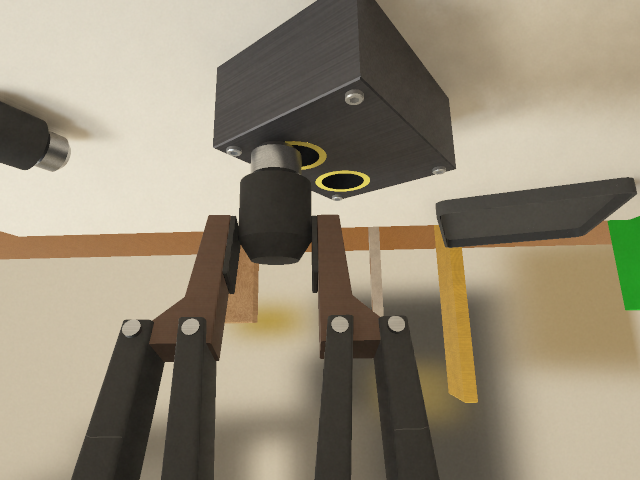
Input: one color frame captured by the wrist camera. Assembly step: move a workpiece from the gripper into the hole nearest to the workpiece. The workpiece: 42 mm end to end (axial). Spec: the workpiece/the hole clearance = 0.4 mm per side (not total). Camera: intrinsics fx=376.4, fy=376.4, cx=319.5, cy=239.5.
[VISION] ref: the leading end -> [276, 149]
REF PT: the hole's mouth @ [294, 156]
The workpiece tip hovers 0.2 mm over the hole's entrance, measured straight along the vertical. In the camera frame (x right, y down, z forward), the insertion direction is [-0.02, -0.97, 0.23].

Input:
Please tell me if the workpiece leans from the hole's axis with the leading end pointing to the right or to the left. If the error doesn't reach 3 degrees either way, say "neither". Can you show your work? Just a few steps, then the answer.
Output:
Leading end at [276, 149]
30 mm back along its center line: [275, 227]
If it were straight, that would be at [275, 227]
The difference has a component of 0.0 px to the right
At about 2.86 px/mm, that's 0.0 / 2.86 = 0.0 mm
Its back end leans asin(0.0 / 30) = 0° that way
Answer: neither
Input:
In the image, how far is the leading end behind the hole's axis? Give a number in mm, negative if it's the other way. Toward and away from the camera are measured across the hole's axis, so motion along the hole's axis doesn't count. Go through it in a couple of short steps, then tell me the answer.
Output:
Leading end at [276, 149], hole at [294, 156]
Gap along the axis ≈ 0.2 mm
Pushed straight in, it lands at [276, 148]
Its miss has a component of 7.3 px toward the viewer
Scale that way ≈ 1.2 px/mm
Offset = 7.3 / 1.2 = 6.1 mm
Answer: -6.1
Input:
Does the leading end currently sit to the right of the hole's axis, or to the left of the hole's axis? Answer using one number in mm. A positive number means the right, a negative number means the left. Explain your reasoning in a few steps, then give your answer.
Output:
Leading end at [276, 149], hole at [294, 156]
Gap along the axis ≈ 0.2 mm
Pushed straight in, it lands at [276, 148]
Its miss has a component of 18.1 px to the left
Scale that way ≈ 2.65 px/mm
Offset = 18.1 / 2.65 = 6.8 mm
Answer: -6.8
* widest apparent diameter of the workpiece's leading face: 35 px
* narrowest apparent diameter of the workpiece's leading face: 16 px
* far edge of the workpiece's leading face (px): [276, 157]
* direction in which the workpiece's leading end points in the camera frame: [-0.02, -0.97, 0.23]
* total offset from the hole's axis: 9.2 mm
